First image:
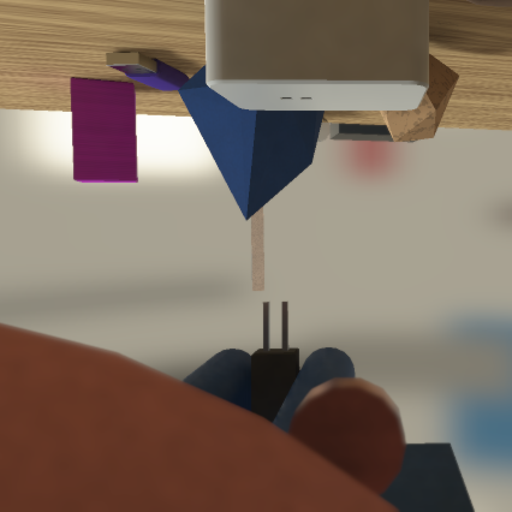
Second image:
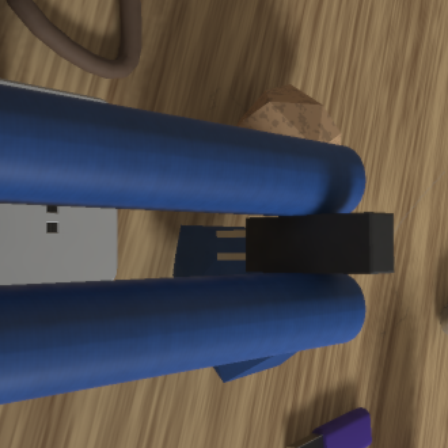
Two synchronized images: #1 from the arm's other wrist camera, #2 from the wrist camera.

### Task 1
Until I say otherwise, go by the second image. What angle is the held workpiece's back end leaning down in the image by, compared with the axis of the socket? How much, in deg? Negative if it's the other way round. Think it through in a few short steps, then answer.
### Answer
Tip at (220, 245)
30 mm back along its center line: (359, 243)
If it were straight, that would be at (375, 245)
The difference has a component of 3.1 px up in the image
At about 7.35 px/mm, that's 3.1 / 7.35 = 0.4 mm
Its back end leans asin(0.4 / 30) = 1° that way, so its tip points down in the image
Final answer: -1
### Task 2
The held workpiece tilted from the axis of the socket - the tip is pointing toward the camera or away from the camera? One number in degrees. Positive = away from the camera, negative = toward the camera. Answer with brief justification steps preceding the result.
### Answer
If it were straight, the held workpiece would be seen about 40° from end-on
It's seen about 34° from end-on
Its back end leans 40 - 34 = 6° toward the camera, so its tip points away from the camera
Final answer: 6
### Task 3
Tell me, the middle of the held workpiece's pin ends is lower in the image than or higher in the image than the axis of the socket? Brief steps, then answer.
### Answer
Tip at (220, 245), socket at (52, 217)
Gap along the axis ≈ 36.9 mm
Pushed straight in, it lands at (73, 245)
Its miss has a component of 28.1 px down in the image
Scale that way ≈ 5.64 px/mm
Offset = 28.1 / 5.64 = 5.0 mm
Final answer: lower
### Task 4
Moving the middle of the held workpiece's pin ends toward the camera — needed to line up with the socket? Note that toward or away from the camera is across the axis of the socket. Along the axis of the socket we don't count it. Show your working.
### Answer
The second image: tip at (220, 245), socket at (52, 217)
The first image: tip at (275, 301), socket at (296, 98)
Let g be the gap along the axis, d the offset away from the second image's camera, and s the offset downward in the second image
s ≈ 5.0 mm
In the second image it looks 21.0 mm out along the axis: 0.5 g + 0.87 d - 0.03 s = 21.0
In the first image it looks 37.0 mm out along the axis: 0.98 g + 0.19 d + 0.04 s = 37.0
Solving: g = 37.0 mm, d = 3.1 mm
Final answer: yes
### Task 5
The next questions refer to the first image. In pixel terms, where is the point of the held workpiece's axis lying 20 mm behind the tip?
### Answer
(276, 410)
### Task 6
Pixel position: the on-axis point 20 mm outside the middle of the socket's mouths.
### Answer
(297, 211)
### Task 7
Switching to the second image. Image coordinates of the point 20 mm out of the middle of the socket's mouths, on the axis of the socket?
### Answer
(127, 215)
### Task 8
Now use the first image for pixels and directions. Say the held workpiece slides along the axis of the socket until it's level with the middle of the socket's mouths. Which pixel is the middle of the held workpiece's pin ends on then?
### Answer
(272, 102)
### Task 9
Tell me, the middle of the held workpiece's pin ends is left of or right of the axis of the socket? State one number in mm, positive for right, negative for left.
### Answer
-4.2
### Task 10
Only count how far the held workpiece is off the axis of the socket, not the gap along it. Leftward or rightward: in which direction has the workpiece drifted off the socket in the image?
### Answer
Leftward
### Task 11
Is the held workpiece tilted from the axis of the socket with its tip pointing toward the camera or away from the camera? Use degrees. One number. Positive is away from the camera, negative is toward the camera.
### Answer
6
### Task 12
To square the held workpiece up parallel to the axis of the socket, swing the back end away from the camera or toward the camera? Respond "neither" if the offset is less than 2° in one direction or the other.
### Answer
away
